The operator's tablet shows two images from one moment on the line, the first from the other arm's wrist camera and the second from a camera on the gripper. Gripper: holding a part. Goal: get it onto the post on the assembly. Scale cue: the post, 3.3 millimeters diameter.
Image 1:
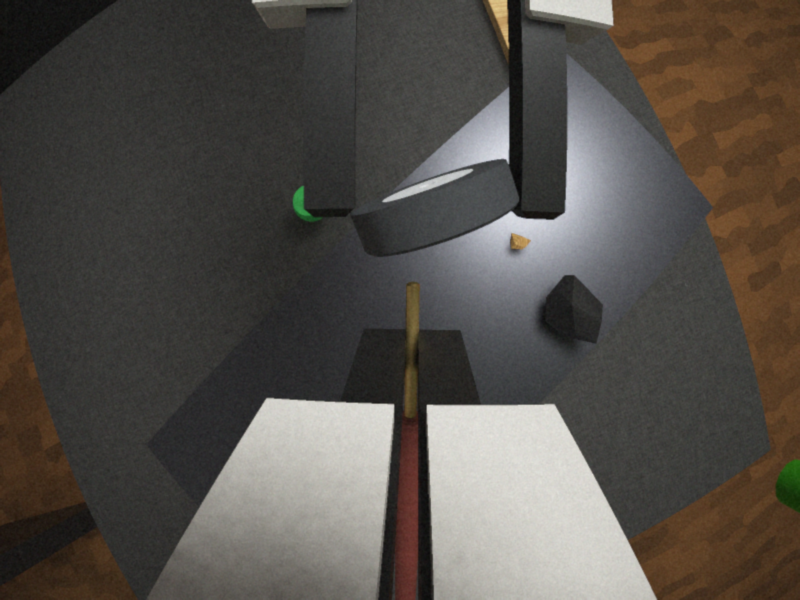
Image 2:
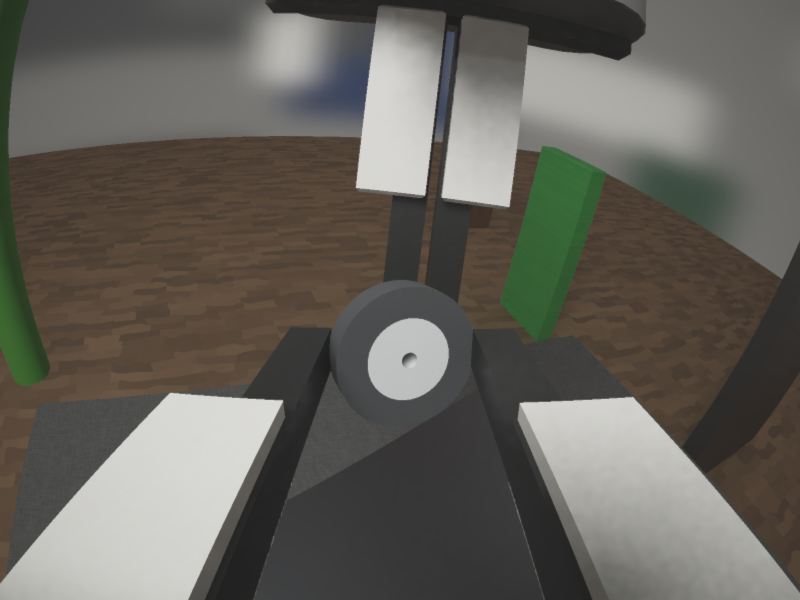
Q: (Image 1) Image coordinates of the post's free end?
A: (413, 282)
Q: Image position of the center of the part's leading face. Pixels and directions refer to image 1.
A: (442, 225)
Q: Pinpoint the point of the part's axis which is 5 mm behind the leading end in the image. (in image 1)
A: (434, 204)
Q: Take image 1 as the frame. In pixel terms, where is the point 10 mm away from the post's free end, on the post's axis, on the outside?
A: (413, 241)
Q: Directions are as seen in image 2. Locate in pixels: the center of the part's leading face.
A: (395, 348)
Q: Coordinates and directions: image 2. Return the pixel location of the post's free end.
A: (416, 343)
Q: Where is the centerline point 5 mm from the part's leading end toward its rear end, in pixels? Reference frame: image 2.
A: (402, 354)
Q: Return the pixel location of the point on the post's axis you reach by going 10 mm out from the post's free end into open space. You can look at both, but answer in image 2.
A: (417, 355)
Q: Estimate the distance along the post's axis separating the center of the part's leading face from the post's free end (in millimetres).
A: 14.3
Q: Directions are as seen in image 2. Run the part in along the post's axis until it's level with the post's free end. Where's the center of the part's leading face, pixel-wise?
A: (396, 332)
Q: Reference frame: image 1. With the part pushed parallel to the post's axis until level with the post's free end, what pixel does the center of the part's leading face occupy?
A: (440, 286)
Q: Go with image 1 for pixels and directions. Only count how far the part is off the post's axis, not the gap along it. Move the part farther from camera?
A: Yes
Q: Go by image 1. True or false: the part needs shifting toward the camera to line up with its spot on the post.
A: False
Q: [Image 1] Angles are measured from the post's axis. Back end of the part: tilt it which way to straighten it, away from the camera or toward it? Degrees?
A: Away from the camera, 3°
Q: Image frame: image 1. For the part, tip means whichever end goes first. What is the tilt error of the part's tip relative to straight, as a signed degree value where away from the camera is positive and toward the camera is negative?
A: +3°
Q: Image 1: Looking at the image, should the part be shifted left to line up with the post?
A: Yes
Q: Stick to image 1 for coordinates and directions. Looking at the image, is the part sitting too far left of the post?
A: No
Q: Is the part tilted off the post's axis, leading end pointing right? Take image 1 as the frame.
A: yes
